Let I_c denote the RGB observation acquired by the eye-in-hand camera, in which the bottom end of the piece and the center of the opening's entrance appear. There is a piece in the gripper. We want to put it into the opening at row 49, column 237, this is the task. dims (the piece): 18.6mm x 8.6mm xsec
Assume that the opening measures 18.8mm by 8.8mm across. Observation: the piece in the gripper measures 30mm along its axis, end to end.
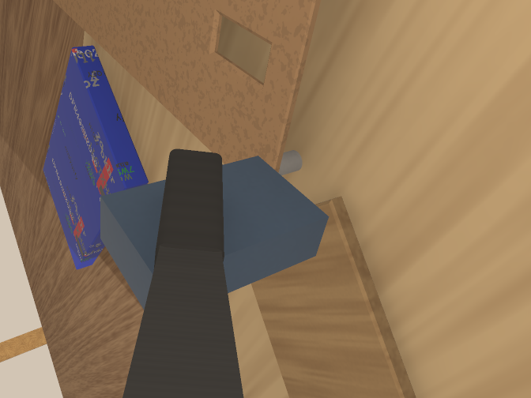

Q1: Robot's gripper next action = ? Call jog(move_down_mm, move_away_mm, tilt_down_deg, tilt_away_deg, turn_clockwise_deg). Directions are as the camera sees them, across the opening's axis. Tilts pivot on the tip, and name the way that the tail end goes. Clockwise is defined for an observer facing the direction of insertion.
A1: jog(-31.0, 19.1, 0, 0, 0)
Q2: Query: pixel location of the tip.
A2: [285, 203]
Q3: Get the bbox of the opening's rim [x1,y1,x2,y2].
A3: [211, 14, 268, 86]
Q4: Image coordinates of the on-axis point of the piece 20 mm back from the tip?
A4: [186, 236]
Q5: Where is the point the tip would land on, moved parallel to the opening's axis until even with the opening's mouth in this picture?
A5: [328, 189]
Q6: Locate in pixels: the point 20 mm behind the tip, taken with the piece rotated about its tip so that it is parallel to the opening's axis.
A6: [186, 236]
